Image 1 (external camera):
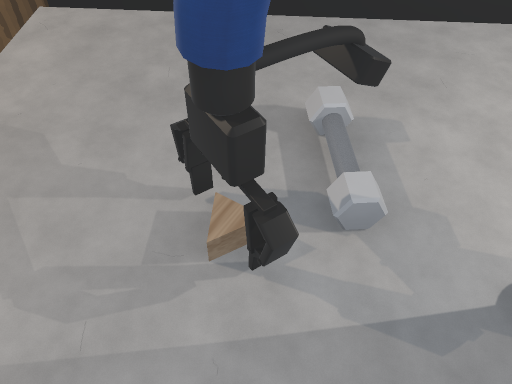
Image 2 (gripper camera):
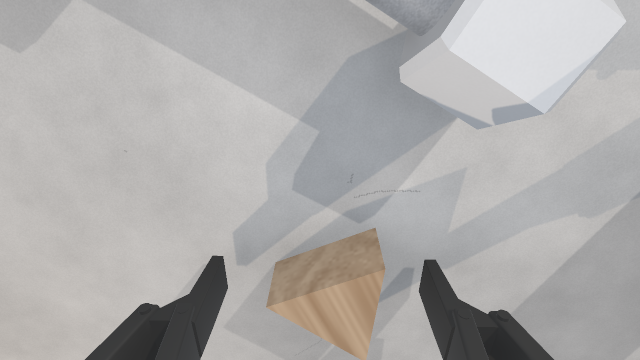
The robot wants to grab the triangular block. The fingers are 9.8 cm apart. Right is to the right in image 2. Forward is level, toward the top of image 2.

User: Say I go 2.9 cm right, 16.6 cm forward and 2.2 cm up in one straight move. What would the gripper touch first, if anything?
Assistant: The dumbbell
